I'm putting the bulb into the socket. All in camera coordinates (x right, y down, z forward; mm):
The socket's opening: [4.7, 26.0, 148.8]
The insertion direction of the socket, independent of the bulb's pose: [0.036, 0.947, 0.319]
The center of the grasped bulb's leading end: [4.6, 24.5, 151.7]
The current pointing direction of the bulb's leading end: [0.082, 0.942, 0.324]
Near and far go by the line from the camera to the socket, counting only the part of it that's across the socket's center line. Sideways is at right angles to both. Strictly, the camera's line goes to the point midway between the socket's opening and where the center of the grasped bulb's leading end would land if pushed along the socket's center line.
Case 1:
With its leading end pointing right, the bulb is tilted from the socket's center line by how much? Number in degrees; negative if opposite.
3

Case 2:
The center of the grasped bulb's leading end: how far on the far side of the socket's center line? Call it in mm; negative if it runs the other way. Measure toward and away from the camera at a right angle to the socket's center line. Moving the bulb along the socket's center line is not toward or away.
3

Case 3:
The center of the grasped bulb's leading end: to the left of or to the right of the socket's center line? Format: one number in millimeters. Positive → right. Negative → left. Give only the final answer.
0
